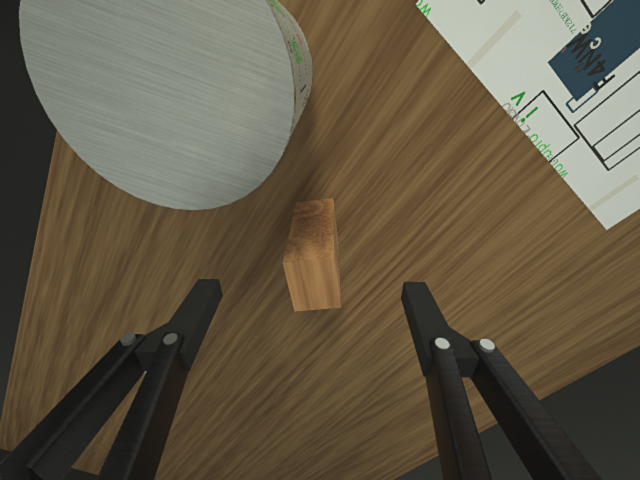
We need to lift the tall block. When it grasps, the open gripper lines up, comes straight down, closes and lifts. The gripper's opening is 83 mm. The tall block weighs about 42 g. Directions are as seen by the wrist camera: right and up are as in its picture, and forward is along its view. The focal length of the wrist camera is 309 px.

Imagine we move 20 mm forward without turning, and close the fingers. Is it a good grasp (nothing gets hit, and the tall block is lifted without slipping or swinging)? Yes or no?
No

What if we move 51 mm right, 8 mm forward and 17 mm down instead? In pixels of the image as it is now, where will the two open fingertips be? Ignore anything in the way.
(331, 321) and (503, 323)

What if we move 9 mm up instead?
(221, 269) and (402, 271)
